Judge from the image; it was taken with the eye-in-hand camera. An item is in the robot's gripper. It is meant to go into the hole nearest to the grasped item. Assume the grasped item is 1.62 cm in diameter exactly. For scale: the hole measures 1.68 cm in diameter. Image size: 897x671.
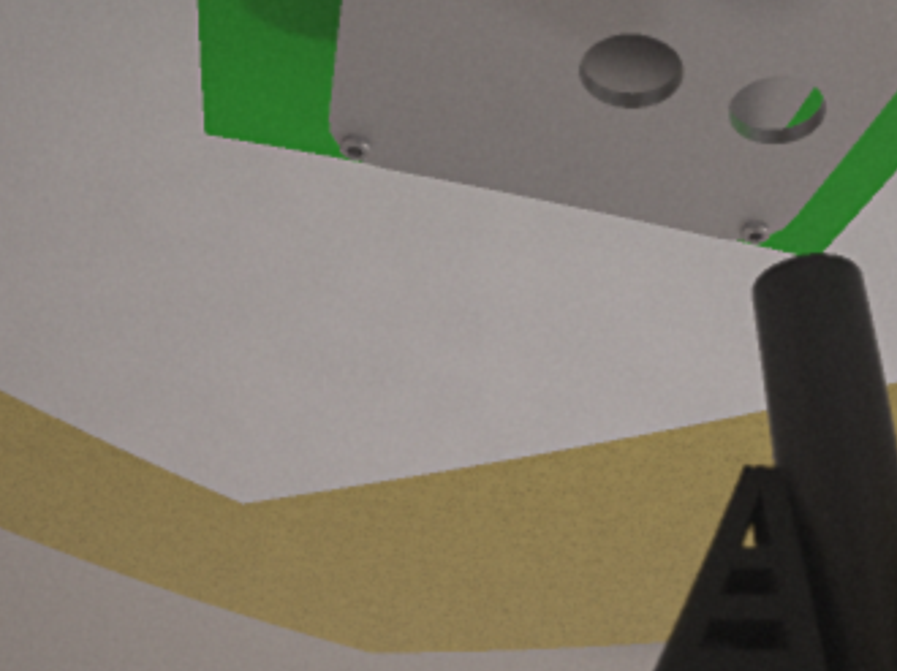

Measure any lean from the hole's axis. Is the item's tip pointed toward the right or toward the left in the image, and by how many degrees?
Toward the left, 3.9°
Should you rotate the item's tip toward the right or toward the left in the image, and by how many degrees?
Toward the right, 3.9°
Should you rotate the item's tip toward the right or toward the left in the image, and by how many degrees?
Toward the right, 3.9°
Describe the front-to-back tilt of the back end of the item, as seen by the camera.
Leaning toward the camera
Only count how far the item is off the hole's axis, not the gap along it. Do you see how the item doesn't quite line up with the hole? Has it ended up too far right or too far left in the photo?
It's ended up too far right.
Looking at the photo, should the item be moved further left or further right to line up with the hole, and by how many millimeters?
Further left, 1 mm
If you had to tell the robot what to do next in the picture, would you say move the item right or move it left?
I'd say move it left.
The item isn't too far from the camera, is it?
No, it isn't.
